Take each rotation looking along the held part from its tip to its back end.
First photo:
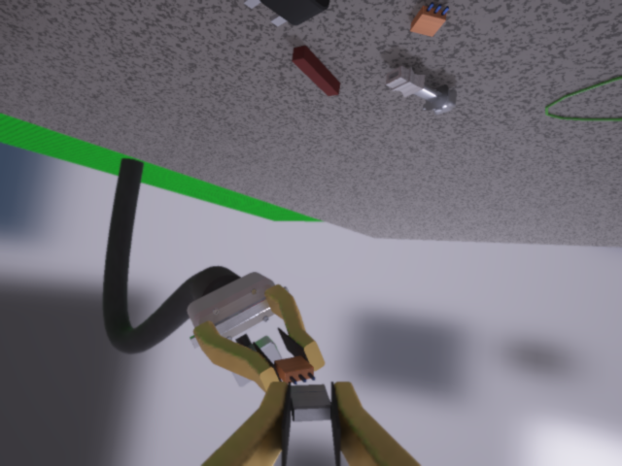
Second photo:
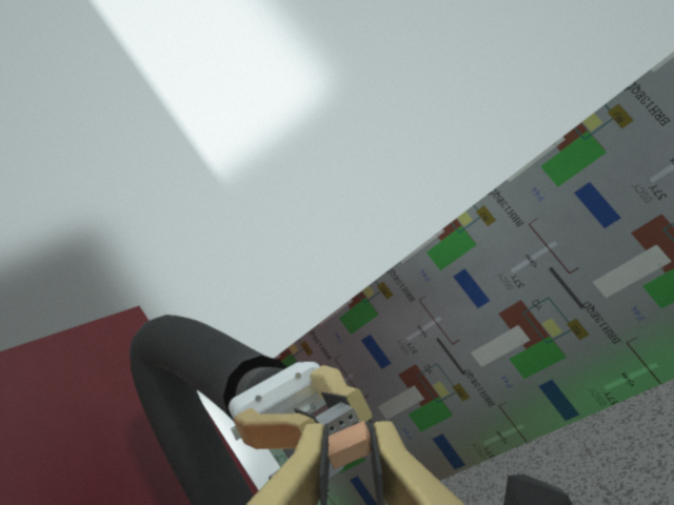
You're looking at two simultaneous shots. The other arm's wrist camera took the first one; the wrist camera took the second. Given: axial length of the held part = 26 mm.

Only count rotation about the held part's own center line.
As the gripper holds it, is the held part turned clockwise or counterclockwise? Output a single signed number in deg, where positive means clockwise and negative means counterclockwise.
22
